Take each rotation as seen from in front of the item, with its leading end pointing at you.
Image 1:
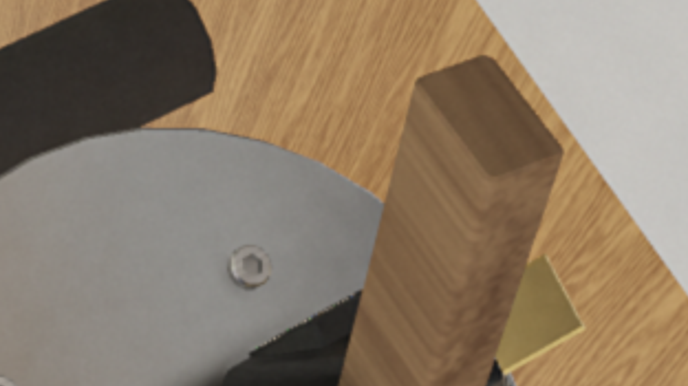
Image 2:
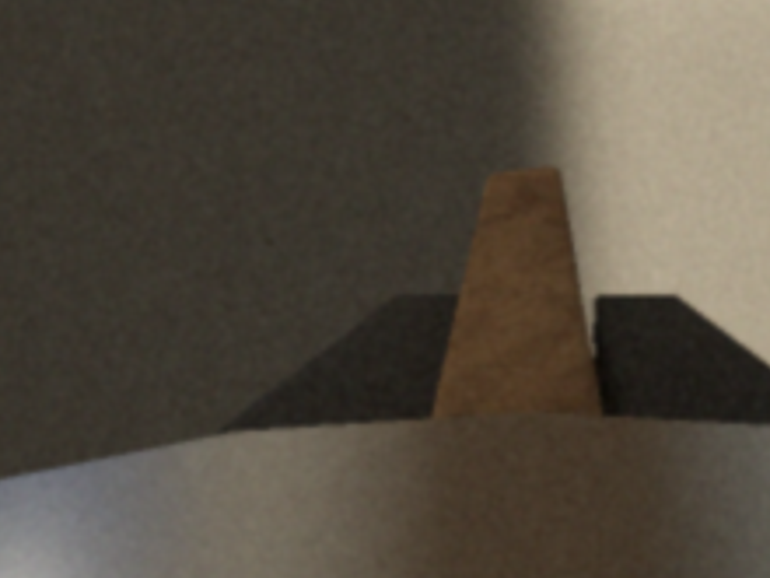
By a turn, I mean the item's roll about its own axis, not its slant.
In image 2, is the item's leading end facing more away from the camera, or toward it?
away
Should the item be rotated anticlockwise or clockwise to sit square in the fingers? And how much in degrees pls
anticlockwise, 8°
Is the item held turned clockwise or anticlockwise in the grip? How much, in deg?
clockwise, 8°
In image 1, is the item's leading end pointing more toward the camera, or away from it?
toward
